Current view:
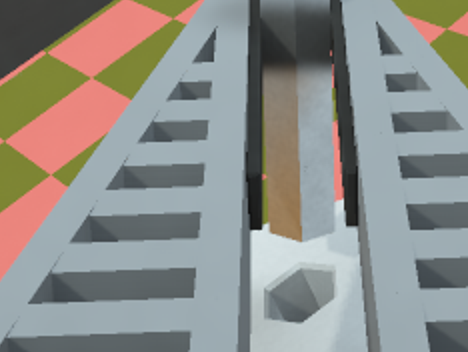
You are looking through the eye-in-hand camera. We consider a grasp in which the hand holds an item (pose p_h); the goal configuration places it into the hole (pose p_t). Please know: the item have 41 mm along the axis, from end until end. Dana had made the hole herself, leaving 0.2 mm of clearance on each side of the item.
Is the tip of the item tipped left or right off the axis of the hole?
left
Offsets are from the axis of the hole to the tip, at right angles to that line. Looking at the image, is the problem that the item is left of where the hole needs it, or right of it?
It's right of it.
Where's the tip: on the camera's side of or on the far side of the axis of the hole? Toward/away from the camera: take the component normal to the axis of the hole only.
far side
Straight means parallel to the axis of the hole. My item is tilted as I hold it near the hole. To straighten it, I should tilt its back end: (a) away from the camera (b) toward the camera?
b
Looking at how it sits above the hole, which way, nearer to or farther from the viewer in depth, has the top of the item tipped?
Away from the viewer
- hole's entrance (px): [299, 291]
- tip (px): [302, 225]
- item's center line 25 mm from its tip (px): [296, 30]
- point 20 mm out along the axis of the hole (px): [236, 164]
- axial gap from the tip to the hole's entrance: 7 mm
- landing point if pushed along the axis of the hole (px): [323, 270]
